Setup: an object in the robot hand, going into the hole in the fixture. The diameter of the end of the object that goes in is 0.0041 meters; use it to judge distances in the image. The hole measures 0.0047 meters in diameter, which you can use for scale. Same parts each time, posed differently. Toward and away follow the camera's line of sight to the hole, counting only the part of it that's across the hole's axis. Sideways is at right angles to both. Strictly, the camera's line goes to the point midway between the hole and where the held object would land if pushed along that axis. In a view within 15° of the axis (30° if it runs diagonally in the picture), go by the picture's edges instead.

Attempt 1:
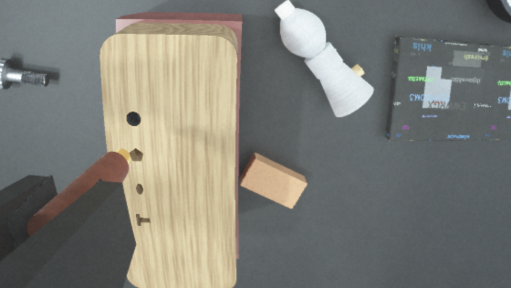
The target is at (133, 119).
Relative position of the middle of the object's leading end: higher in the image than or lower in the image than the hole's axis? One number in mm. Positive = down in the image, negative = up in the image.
0.3

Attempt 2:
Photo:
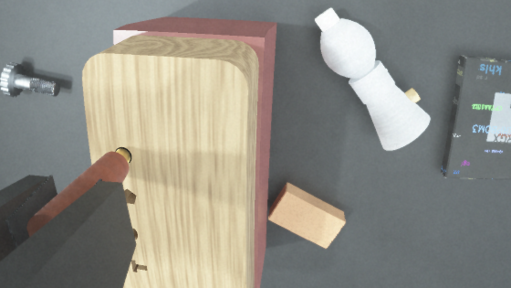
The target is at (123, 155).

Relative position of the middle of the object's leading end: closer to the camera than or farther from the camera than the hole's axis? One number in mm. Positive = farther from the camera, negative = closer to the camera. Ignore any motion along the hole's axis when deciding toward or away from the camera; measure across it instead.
0.0

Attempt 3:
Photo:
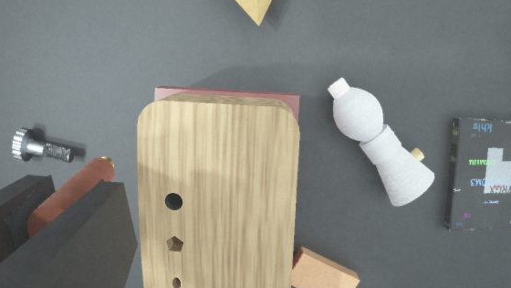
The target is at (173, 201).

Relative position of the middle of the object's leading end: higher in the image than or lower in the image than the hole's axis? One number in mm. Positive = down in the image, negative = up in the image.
-10.0

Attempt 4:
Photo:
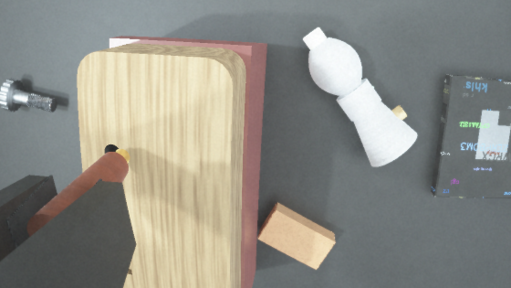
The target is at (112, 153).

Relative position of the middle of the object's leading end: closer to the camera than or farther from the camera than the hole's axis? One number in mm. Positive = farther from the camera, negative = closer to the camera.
-3.3

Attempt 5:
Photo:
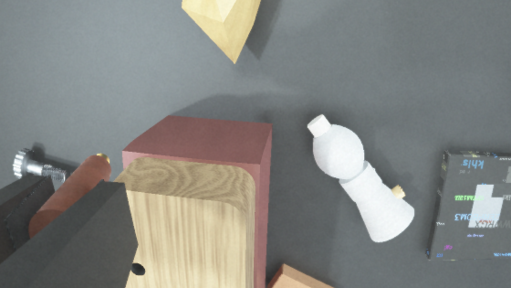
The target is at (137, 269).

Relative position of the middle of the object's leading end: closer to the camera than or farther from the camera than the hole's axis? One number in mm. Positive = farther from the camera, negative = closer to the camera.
-23.6

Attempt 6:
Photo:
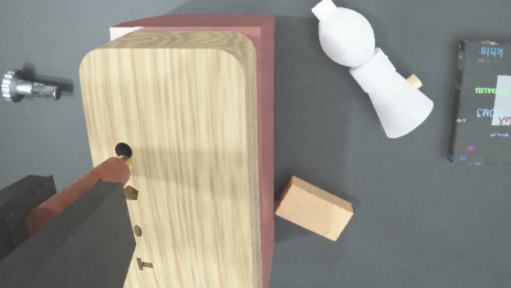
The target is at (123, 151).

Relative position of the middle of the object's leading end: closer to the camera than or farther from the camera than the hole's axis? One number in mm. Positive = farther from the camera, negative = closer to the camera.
2.3

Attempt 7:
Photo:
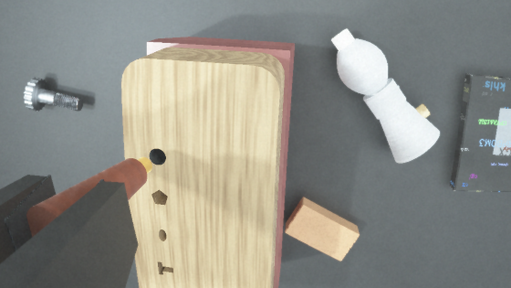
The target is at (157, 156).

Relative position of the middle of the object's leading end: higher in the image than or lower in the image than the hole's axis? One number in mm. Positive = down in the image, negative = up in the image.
-1.0

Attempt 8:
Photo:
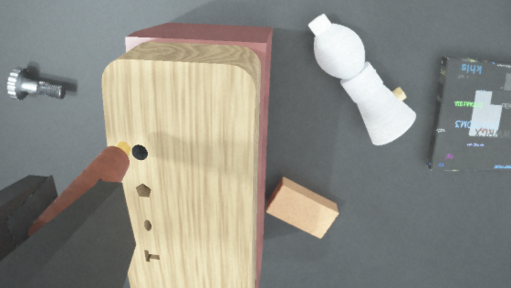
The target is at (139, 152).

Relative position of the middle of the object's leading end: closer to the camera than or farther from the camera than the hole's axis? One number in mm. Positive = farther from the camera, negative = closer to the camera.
-4.5
